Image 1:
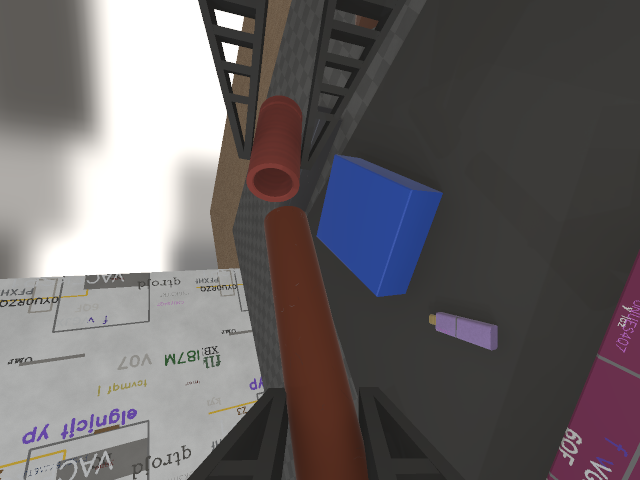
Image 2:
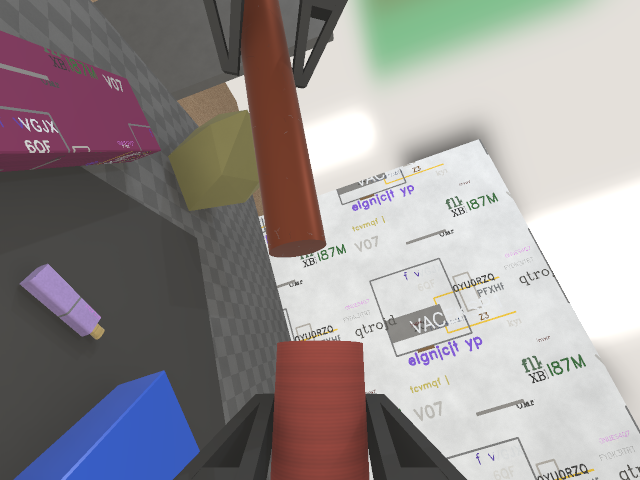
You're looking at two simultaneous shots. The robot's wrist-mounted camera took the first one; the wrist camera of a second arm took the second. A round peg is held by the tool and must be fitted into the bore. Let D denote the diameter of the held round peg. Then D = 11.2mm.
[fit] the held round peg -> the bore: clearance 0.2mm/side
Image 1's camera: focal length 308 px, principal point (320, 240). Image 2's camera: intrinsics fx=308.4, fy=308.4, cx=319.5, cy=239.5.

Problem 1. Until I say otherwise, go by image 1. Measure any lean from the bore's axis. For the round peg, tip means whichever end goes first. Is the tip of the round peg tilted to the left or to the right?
The tip is tilted to the left.
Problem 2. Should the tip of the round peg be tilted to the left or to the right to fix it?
The tip should be tilted to the right.
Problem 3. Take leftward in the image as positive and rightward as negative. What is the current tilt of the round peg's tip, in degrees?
11°
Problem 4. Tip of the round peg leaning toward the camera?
No
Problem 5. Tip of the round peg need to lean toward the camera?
Yes
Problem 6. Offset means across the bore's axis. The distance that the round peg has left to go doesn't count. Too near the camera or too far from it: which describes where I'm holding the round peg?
Too near the camera.
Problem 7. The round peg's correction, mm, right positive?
-4.4 mm
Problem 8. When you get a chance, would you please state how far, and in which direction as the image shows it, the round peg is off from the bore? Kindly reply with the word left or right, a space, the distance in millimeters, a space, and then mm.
right 4.4 mm
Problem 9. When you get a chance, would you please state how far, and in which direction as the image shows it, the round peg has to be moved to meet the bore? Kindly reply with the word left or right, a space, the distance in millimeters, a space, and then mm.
left 4.4 mm
